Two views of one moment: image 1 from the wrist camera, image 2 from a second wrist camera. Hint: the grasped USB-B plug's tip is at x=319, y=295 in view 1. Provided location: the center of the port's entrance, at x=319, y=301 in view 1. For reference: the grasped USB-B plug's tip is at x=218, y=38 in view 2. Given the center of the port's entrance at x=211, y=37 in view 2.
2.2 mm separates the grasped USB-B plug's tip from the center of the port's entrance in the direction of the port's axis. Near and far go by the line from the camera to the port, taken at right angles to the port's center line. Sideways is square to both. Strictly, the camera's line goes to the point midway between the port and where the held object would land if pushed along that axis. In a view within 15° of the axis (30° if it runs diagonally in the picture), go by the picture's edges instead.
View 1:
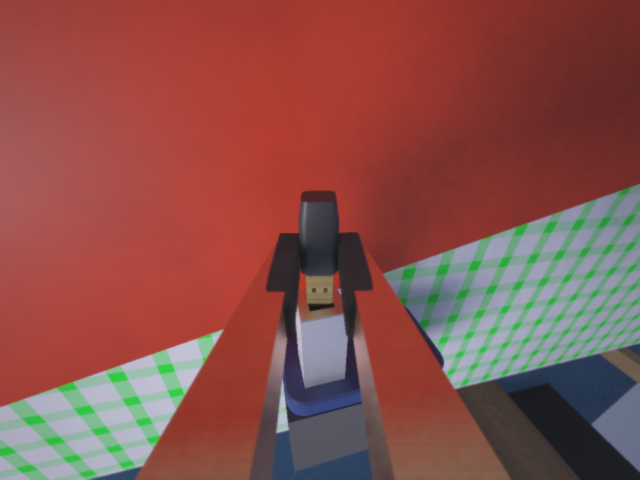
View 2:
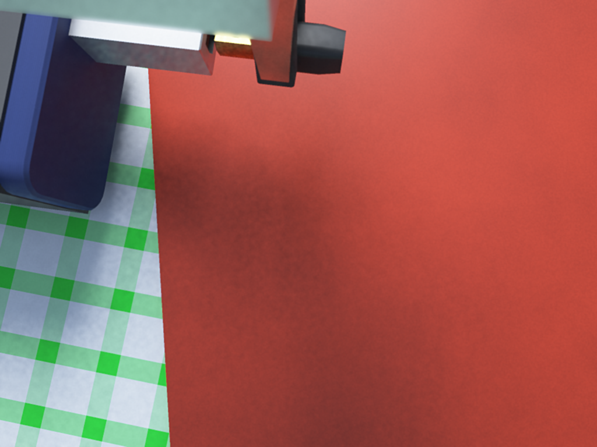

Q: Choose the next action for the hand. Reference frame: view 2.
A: Roll the grasped USB-B plug 13° anticlockwise, as seen from its rear end. Then slide it straight in.

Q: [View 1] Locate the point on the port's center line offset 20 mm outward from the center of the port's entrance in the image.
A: x=319, y=250

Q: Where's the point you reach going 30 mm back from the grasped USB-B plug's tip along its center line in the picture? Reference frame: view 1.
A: x=318, y=212

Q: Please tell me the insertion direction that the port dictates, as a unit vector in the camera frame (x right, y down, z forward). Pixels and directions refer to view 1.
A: [0.01, 0.86, 0.50]

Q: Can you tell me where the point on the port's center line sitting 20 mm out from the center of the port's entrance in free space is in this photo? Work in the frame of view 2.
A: x=282, y=45

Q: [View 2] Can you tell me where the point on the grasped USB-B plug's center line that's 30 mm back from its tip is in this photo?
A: x=326, y=50

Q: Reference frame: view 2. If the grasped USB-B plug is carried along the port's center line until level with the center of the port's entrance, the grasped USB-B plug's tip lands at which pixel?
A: x=211, y=37

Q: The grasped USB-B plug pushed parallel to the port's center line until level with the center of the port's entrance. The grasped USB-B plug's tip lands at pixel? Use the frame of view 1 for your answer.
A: x=319, y=300
